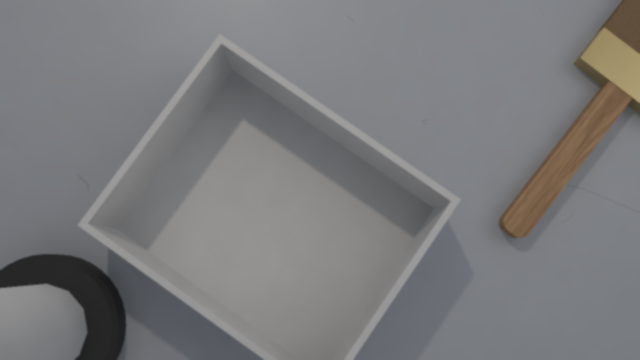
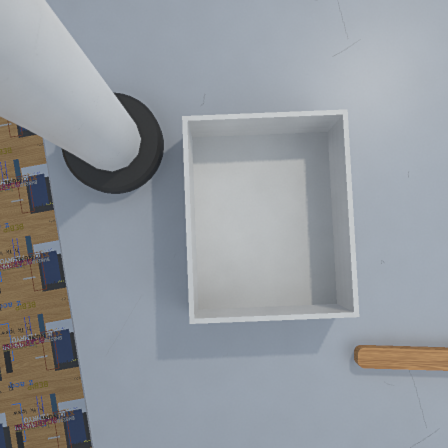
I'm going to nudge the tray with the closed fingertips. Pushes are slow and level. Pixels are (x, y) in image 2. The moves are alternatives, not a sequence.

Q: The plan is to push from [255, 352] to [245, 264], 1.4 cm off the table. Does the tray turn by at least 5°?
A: Yes

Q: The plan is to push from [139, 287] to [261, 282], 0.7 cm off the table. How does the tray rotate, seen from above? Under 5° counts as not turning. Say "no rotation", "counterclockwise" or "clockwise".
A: counterclockwise

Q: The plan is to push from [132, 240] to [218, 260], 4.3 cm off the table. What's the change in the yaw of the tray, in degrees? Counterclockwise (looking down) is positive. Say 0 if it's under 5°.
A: 15

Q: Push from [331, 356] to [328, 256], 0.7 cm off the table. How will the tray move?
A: It slides, and turns counterclockwise by about 25° (seen from above).

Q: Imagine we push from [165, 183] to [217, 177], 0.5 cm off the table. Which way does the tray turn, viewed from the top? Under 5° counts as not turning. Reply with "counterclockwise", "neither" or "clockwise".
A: clockwise

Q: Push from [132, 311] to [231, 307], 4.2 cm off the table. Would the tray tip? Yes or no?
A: No

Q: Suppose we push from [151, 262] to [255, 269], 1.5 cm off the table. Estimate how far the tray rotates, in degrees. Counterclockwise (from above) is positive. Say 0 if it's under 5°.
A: 31

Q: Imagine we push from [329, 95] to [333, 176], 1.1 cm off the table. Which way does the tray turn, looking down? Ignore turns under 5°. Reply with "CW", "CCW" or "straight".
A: CW

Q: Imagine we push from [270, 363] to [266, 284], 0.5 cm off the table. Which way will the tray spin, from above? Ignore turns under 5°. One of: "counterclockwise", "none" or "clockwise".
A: none

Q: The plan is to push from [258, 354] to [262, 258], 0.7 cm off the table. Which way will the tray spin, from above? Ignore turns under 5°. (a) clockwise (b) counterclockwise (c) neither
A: c
